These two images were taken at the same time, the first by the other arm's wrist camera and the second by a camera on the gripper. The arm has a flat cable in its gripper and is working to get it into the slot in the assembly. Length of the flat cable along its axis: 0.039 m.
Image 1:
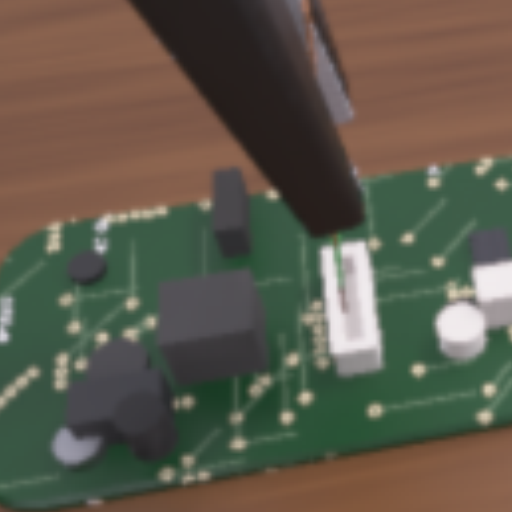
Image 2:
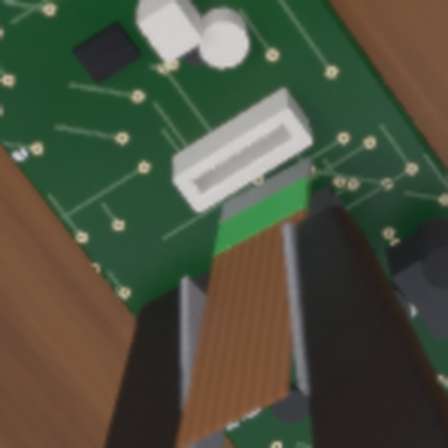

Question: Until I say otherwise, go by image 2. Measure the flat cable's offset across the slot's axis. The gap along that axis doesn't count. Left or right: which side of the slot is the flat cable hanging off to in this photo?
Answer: right
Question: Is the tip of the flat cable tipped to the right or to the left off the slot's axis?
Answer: right
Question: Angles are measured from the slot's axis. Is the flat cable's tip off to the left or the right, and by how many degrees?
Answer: The right, 8°
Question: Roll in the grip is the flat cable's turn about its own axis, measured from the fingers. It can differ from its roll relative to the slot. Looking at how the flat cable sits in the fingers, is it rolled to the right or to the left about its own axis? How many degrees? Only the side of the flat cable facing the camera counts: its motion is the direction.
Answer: 0°
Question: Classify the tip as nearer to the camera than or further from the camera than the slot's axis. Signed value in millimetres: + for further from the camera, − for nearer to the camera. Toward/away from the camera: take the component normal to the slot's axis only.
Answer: -1.3
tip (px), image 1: [340, 276]
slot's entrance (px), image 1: [348, 295]
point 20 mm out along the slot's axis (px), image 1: [321, 188]
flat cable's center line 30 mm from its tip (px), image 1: [312, 61]
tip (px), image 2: [268, 182]
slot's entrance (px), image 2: [242, 160]
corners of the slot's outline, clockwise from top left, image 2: [192, 182], [283, 125], [293, 139], [201, 195]
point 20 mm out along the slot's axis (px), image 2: [252, 258]
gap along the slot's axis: 7.7 mm
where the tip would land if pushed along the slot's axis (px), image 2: [263, 148]
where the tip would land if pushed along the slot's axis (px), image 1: [350, 314]
